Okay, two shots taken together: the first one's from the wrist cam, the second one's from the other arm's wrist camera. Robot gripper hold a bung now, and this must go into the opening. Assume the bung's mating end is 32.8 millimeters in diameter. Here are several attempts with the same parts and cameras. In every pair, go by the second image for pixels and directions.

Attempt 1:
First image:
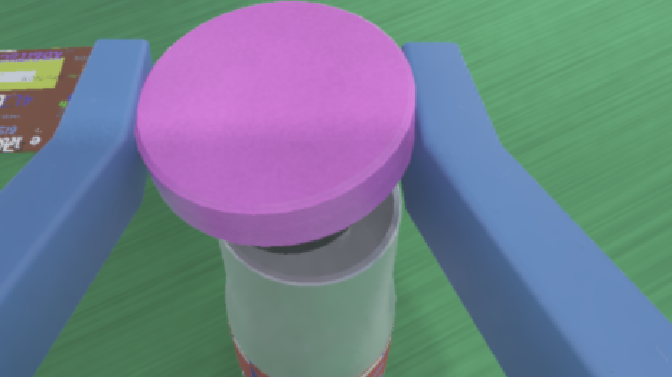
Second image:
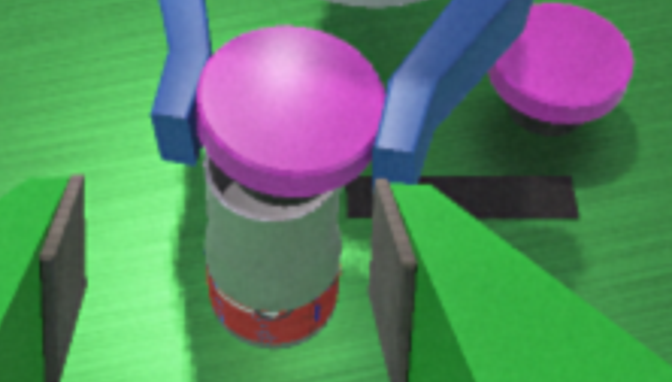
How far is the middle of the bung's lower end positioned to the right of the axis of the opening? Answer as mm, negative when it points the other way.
2.5
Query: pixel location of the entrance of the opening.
(272, 162)

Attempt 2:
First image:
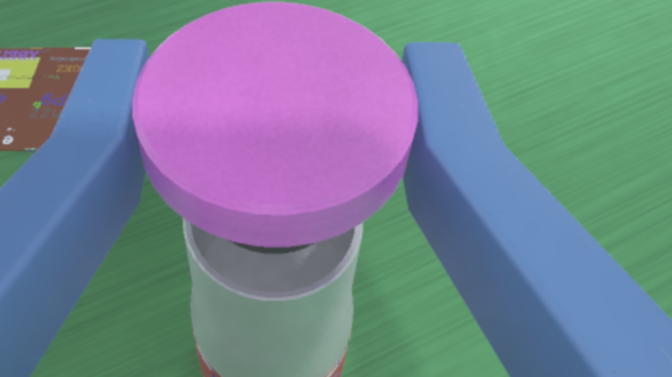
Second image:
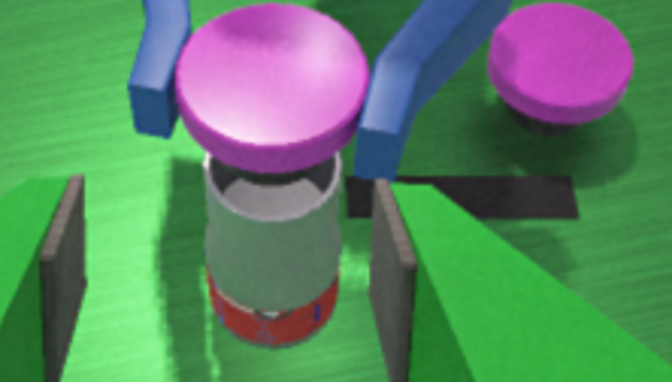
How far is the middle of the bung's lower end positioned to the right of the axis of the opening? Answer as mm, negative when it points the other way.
0.0
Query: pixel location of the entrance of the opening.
(272, 162)

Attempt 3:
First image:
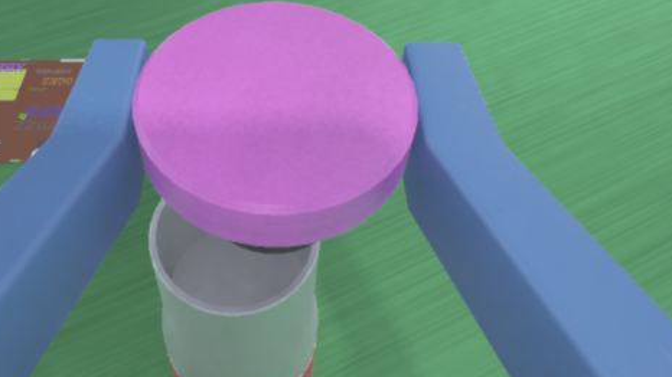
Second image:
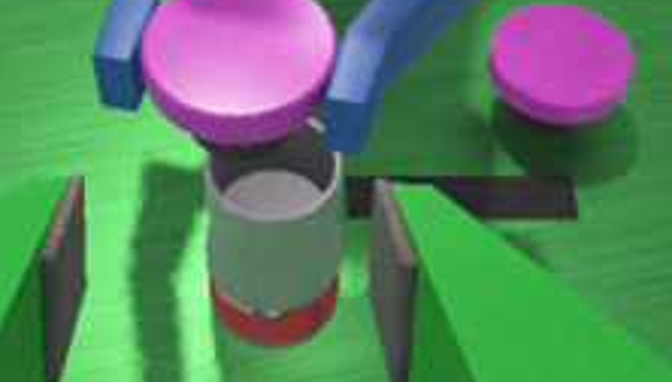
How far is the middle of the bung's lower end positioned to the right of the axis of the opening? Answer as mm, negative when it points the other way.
-7.6
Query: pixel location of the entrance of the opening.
(272, 162)

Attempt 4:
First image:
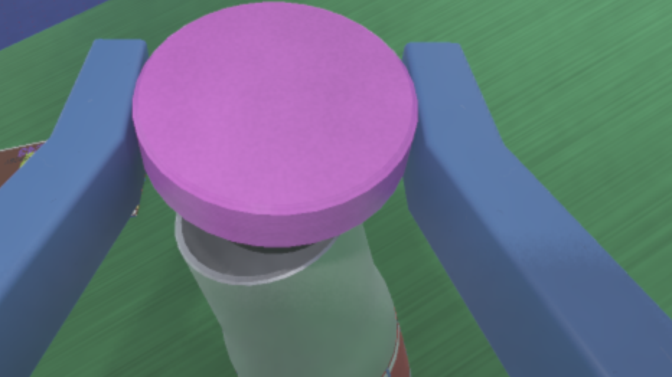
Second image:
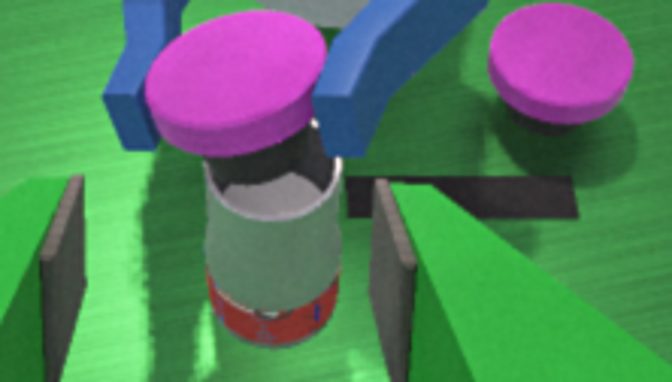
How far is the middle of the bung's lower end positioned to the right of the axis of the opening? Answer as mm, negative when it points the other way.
-3.3
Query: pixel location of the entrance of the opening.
(272, 162)

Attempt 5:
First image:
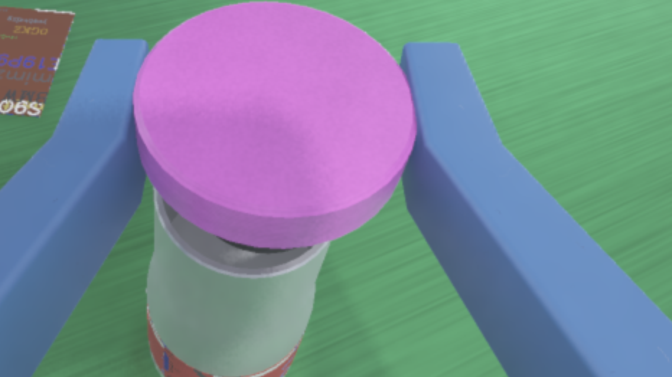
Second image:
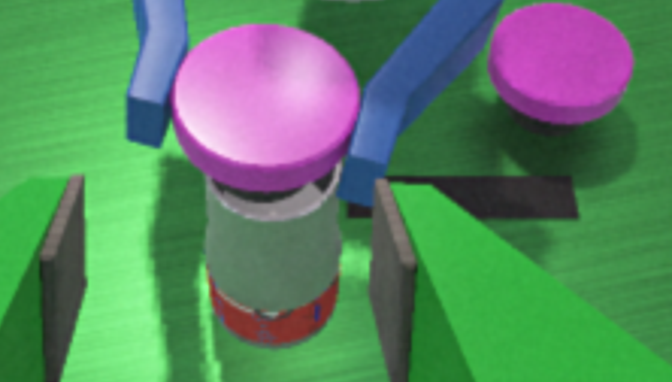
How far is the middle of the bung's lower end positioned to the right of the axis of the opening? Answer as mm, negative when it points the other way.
-2.7
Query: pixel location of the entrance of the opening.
(272, 162)
